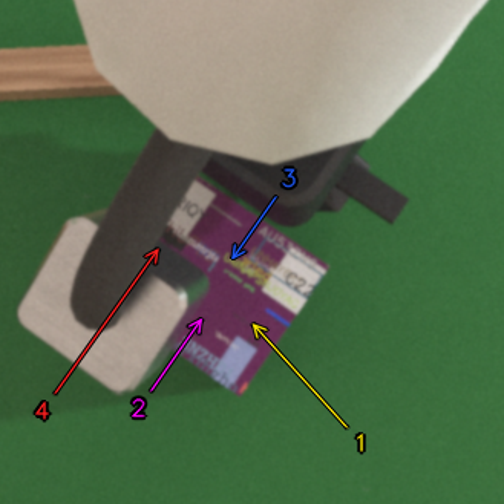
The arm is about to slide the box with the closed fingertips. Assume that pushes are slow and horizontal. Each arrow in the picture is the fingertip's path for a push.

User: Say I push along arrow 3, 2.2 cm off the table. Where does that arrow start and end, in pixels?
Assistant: From (276, 196) to (232, 258)

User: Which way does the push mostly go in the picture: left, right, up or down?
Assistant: down

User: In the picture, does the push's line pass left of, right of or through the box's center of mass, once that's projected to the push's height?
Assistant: Through it

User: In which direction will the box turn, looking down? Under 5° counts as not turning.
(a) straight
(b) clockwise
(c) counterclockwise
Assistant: a
